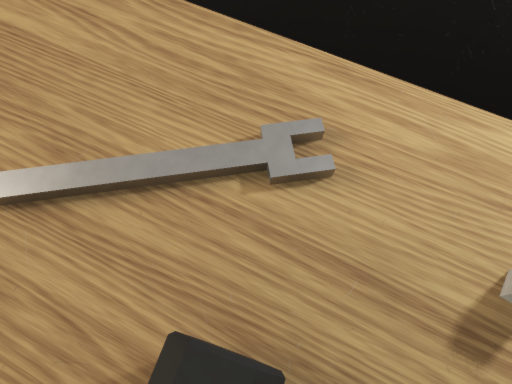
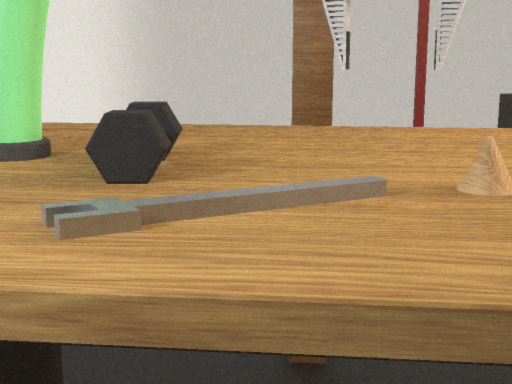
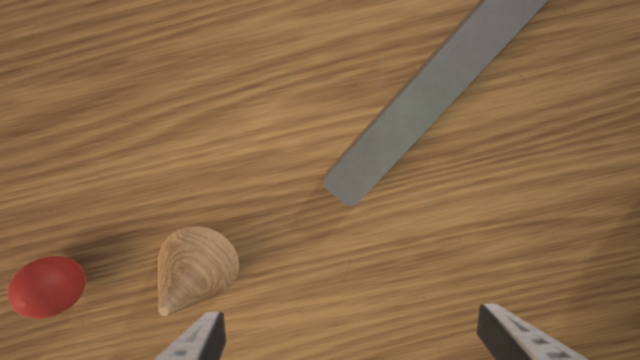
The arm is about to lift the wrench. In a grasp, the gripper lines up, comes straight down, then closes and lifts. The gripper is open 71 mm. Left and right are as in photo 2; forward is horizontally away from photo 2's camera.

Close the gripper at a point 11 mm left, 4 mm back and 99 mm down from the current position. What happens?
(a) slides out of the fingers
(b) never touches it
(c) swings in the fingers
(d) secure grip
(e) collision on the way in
a
